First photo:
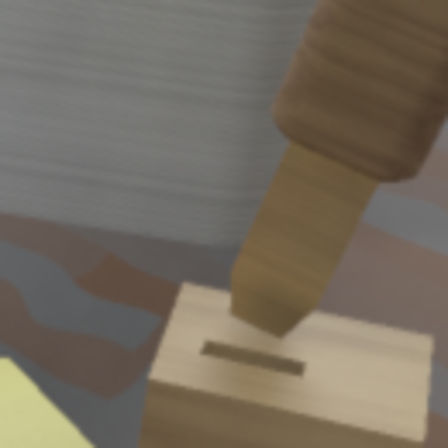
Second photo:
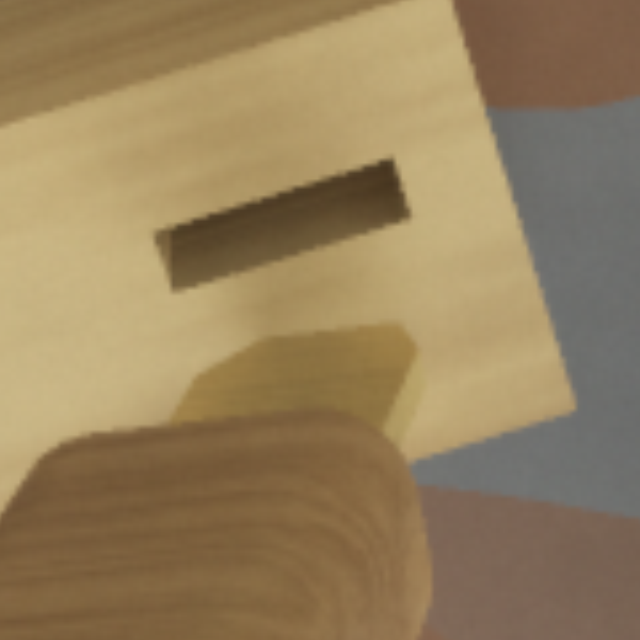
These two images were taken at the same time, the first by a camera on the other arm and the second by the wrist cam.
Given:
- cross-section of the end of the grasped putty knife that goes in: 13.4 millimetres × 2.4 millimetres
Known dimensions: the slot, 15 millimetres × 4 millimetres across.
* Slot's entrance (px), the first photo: (253, 358)
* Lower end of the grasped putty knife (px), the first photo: (256, 325)
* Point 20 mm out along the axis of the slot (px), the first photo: (276, 241)
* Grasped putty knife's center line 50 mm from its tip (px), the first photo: (390, 44)
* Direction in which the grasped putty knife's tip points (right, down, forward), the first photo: [-0.25, 0.76, 0.60]
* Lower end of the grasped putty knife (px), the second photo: (332, 339)
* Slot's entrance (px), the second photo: (282, 225)
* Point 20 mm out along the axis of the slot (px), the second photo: (297, 330)
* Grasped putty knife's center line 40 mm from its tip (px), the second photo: (206, 581)
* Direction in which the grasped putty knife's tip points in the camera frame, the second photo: [0.17, -0.32, 0.93]
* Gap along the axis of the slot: 0.001 m
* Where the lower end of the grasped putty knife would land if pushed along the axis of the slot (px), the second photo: (331, 333)
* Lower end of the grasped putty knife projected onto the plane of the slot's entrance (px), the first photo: (255, 330)
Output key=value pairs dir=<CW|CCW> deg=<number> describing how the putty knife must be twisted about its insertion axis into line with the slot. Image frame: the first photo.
dir=CCW deg=7.1
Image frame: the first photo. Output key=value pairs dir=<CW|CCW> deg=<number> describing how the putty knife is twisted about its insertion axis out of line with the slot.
dir=CW deg=7.1
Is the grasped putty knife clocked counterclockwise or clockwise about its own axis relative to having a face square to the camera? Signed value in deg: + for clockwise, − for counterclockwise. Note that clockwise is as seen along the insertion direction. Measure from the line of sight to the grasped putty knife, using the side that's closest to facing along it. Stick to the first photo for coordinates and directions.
+1.3
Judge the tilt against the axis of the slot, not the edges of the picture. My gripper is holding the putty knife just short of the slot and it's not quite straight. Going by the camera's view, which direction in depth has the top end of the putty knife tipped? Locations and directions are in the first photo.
Toward the camera
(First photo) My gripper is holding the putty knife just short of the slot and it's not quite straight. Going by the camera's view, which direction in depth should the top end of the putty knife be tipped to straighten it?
Away from the camera
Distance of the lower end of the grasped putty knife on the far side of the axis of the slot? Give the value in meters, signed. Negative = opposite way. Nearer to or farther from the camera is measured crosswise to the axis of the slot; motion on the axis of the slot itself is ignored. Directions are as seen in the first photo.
+0.007
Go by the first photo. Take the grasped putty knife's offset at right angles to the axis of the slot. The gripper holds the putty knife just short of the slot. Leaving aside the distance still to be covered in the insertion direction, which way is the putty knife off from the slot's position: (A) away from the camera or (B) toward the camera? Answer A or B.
A
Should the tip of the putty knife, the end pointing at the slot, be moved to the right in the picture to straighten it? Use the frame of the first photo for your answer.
Yes
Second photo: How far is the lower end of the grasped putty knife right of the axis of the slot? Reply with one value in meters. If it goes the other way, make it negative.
+0.002
